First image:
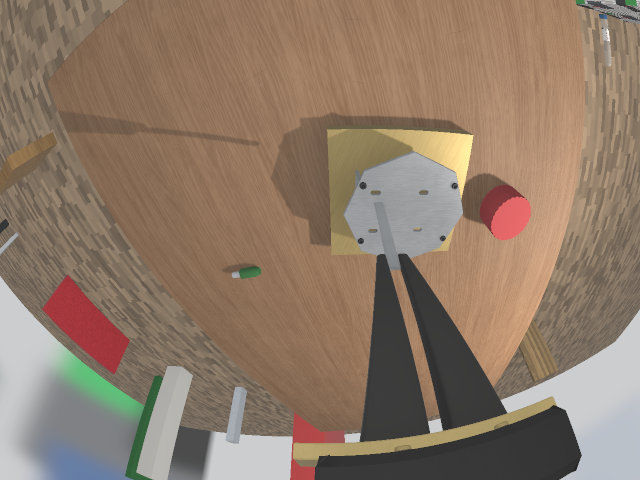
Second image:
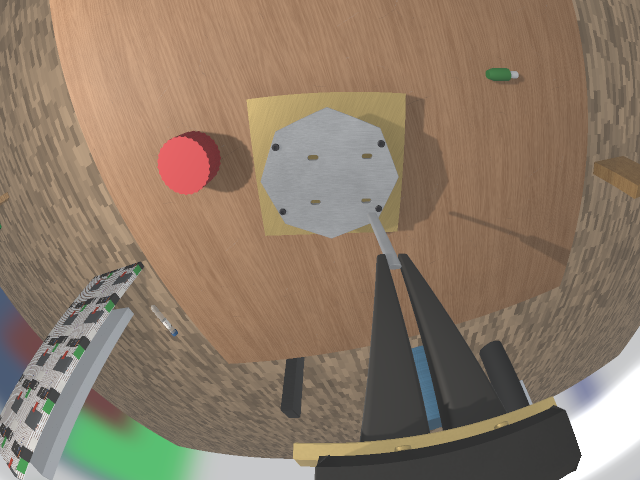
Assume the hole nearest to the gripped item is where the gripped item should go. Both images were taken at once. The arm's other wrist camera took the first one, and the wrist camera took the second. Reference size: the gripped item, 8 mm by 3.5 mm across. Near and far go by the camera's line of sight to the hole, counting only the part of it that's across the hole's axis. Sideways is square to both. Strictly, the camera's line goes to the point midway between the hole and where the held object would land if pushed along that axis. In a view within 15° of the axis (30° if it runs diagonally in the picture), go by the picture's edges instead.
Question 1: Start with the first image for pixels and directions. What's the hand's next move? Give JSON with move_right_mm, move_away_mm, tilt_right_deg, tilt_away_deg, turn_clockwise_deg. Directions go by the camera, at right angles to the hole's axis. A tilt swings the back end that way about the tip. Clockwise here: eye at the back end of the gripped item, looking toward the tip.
{"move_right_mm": 0.4, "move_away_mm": 2.3, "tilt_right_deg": 3, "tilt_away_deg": -1, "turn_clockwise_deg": 0}
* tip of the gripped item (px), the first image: (378, 203)
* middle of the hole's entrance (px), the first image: (375, 192)
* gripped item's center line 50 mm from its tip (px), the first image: (388, 243)
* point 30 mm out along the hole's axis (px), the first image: (381, 210)
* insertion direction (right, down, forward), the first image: [0.01, -0.59, 0.81]
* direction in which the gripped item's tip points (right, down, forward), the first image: [0.05, -0.62, 0.78]
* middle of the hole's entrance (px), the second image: (366, 200)
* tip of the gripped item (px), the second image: (371, 214)
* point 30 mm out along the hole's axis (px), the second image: (371, 216)
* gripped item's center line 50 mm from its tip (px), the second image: (386, 246)
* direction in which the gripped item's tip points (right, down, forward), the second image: [-0.02, -0.49, 0.87]
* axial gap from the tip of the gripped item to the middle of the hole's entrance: 23.2 mm
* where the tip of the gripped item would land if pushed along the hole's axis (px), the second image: (367, 203)
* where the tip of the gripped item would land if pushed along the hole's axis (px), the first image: (374, 190)
